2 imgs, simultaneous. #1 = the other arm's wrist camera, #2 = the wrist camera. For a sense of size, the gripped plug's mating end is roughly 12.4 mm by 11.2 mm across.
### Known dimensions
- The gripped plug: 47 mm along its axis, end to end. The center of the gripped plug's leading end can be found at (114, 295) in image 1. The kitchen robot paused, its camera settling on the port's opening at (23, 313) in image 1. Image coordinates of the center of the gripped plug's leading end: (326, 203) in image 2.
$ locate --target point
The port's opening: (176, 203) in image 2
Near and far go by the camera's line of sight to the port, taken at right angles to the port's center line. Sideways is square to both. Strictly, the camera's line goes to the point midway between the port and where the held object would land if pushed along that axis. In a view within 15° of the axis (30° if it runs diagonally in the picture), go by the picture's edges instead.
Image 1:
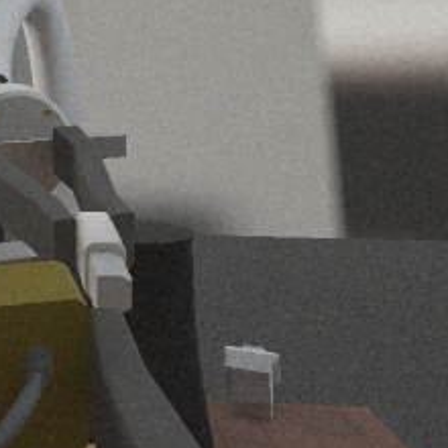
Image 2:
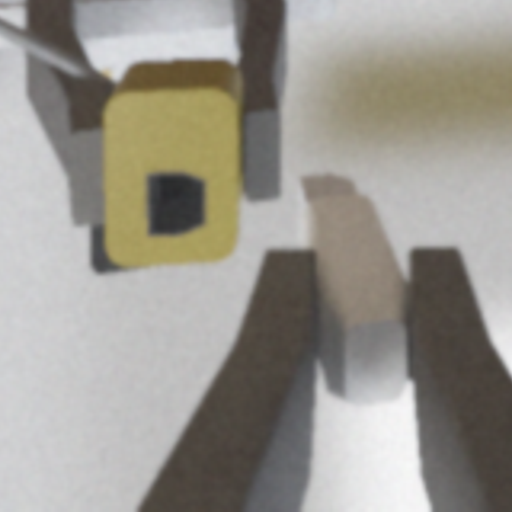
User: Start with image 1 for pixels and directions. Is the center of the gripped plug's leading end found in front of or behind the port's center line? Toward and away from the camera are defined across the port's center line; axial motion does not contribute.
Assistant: behind
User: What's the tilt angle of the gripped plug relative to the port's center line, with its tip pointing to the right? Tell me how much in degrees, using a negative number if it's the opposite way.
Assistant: -6
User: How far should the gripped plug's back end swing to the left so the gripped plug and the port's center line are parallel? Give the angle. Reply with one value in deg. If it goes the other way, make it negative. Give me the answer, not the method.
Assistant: +6
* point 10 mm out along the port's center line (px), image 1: (17, 293)
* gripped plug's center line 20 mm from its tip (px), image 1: (102, 263)
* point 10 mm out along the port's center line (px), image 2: (170, 228)
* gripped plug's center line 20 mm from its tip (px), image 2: (343, 260)
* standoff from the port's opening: 18 mm
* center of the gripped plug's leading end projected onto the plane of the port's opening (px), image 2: (322, 161)
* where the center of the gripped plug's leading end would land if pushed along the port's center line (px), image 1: (135, 329)
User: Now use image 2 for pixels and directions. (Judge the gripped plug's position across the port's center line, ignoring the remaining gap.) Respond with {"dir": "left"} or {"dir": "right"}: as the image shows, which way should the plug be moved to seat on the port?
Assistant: {"dir": "left"}
